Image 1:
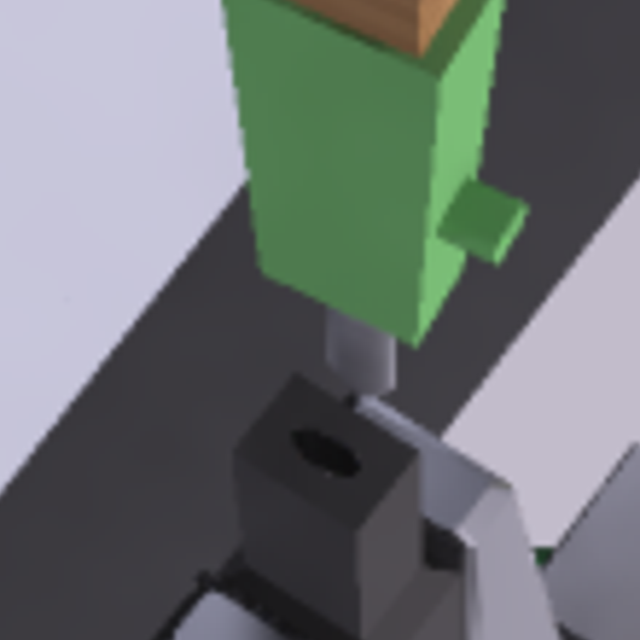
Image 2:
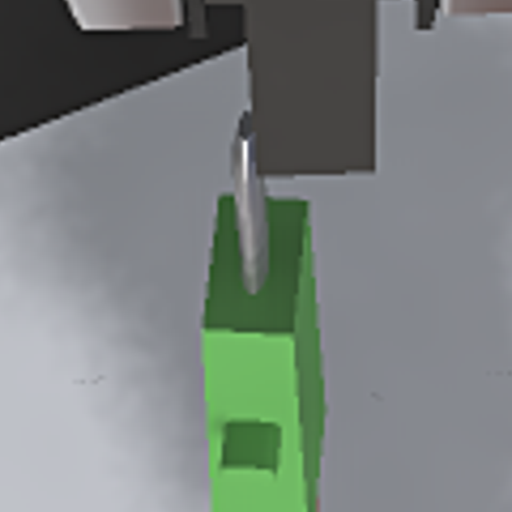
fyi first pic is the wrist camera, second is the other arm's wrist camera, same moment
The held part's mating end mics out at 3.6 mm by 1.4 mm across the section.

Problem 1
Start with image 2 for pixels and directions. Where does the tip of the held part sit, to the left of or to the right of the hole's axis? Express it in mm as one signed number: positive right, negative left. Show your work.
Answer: Tip at (245, 125), hole at (312, 103)
Gap along the axis ≈ 1.6 mm
Pushed straight in, it lands at (244, 105)
Its miss has a component of 68.4 px left
Scale that way ≈ 21.89 px/mm
Offset = 68.4 / 21.89 = 3.1 mm
Answer: -3.1
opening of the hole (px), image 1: (325, 451)
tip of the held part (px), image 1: (361, 389)
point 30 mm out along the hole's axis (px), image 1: (303, 127)
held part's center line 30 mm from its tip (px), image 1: (362, 63)
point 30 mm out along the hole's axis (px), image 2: (321, 401)
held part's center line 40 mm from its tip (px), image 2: (272, 505)
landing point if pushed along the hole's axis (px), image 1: (362, 404)

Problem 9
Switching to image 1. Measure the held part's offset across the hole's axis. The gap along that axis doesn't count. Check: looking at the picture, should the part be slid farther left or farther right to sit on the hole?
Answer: Farther left

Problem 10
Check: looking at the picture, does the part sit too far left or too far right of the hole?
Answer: Too far right

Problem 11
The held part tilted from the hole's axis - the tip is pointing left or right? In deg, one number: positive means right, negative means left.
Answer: -1

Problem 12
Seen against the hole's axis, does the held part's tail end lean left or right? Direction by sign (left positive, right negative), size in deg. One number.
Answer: -1
